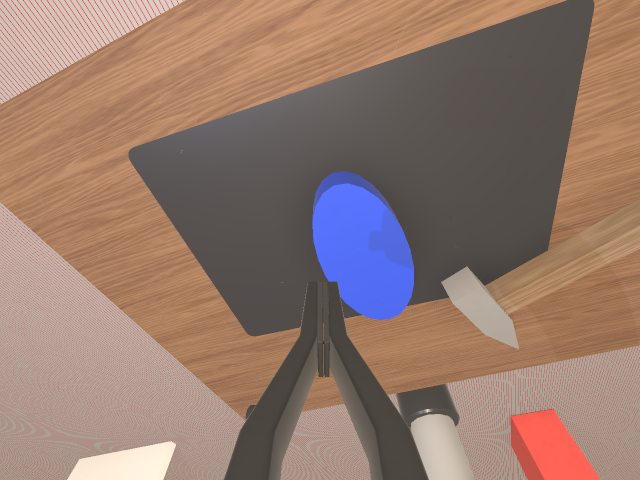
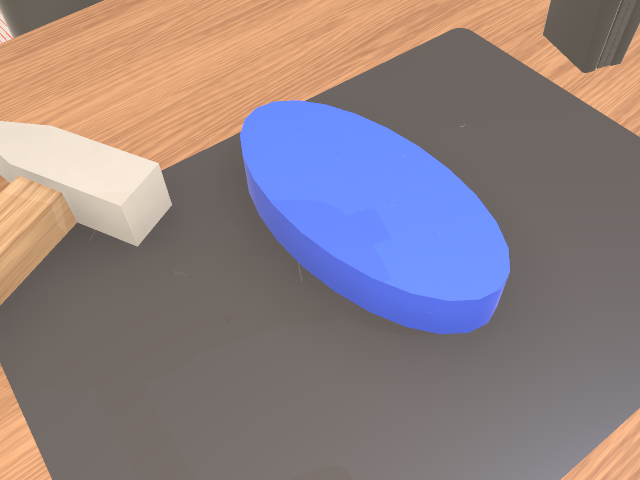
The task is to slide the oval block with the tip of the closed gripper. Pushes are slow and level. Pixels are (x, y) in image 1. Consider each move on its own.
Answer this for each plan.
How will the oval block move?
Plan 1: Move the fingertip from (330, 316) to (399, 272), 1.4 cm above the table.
It slides, and turns counterclockwise by about 40° (seen from above).
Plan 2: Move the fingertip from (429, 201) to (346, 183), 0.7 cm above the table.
It slides, and turns counterclockwise by about 20° (seen from above).
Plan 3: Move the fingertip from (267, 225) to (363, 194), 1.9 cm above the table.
It slides, and turns clockwise by about 30° (seen from above).
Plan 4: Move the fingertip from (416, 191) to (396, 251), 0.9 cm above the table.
It slides, and turns clockwise by about 15° (seen from above).
